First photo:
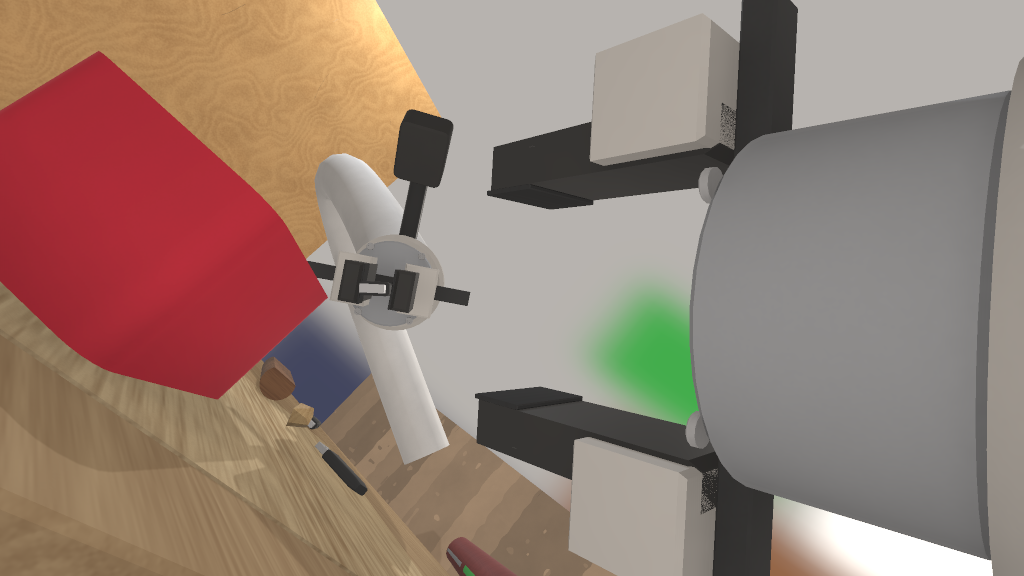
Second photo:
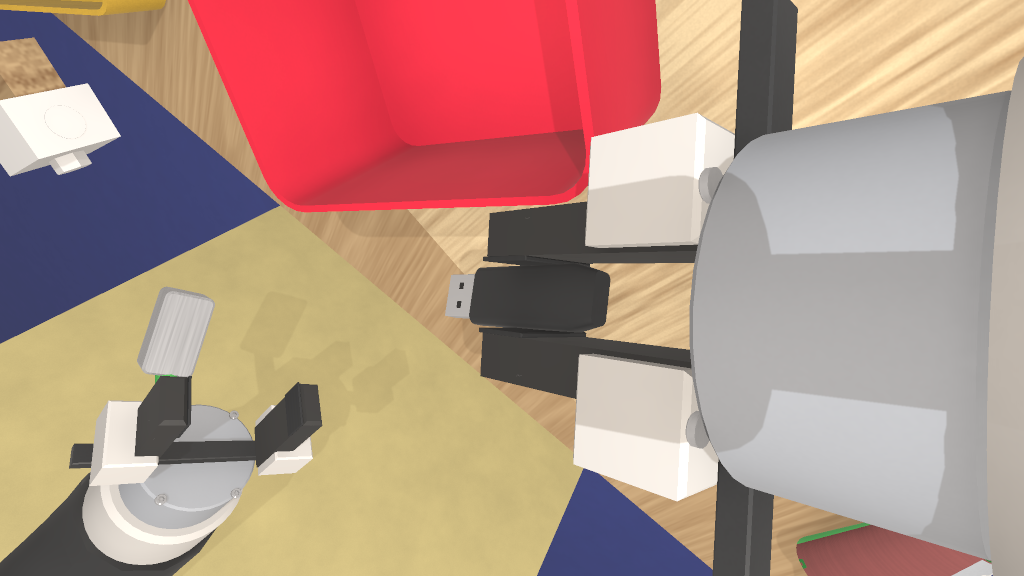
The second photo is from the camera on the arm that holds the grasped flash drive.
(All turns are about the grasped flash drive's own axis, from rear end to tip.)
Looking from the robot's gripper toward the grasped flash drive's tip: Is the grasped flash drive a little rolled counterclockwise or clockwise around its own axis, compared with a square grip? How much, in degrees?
8° clockwise
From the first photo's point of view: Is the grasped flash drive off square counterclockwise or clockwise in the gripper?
counterclockwise
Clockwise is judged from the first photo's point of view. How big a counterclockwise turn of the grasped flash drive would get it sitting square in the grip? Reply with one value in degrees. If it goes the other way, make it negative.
-8
